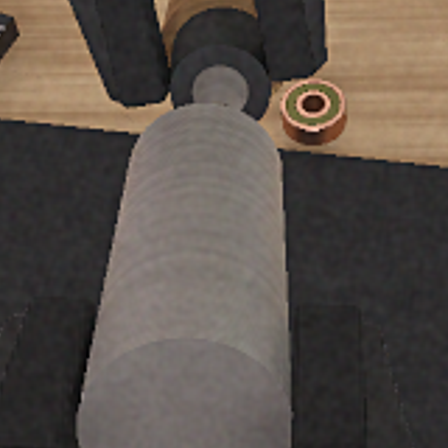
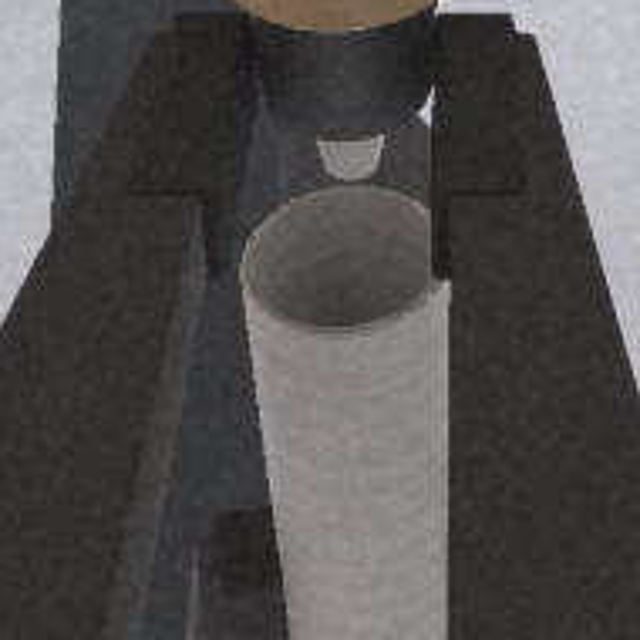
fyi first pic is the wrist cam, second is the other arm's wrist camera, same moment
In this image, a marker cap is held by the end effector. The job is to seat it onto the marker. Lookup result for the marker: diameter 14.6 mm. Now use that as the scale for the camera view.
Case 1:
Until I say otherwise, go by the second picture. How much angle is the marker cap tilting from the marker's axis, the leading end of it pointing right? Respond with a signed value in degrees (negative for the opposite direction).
-2
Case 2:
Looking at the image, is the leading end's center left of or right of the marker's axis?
Left
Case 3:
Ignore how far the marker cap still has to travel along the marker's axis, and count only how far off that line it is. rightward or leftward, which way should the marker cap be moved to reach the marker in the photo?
rightward
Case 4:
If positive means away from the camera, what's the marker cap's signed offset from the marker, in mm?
+1.3 mm
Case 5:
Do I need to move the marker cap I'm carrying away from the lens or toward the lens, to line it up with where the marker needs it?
I need to move it toward the lens.
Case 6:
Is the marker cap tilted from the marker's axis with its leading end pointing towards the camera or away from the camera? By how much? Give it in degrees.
2° away
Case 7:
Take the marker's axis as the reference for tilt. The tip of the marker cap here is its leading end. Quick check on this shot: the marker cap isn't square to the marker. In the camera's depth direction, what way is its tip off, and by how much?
Away from the camera, 2°
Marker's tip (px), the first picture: [217, 117]
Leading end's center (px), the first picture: [205, 172]
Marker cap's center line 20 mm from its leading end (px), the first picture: [199, 257]
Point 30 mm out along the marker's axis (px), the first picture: [203, 242]
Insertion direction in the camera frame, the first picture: [-0.03, -0.42, 0.90]
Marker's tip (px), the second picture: [351, 160]
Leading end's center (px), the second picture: [345, 255]
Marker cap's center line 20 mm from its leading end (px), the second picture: [360, 419]
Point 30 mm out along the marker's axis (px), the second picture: [364, 410]
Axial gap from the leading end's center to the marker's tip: 11.9 mm
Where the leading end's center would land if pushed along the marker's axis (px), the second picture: [339, 149]
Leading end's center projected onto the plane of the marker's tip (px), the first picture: [211, 127]
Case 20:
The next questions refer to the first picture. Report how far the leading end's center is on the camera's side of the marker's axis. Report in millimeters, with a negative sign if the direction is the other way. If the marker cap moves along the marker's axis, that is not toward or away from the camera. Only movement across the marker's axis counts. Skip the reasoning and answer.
-1.5
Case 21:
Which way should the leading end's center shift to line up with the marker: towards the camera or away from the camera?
Towards
